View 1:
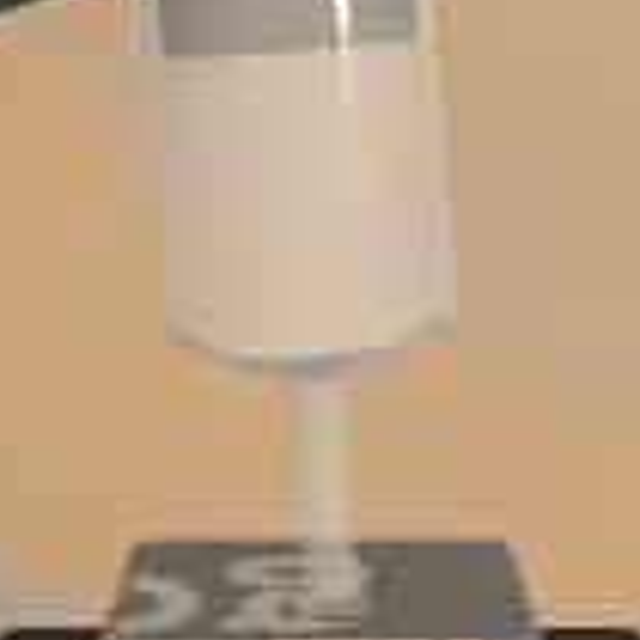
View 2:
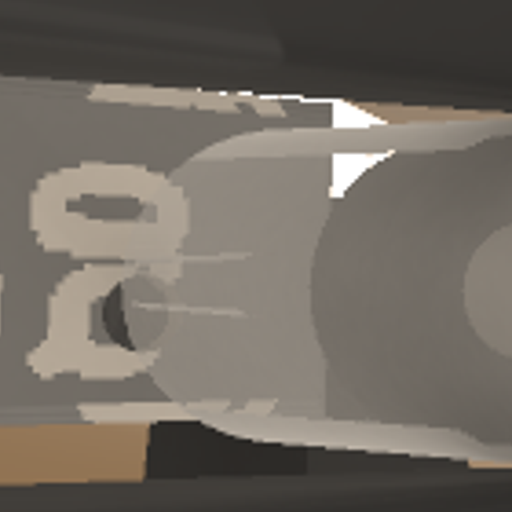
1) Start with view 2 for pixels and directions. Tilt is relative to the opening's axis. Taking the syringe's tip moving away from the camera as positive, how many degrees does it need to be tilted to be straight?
-4°
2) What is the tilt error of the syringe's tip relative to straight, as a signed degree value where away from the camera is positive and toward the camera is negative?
+4°
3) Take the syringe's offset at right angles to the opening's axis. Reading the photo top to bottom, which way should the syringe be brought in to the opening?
Toward the bottom
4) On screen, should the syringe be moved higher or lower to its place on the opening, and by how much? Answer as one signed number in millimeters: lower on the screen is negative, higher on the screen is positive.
-2 mm
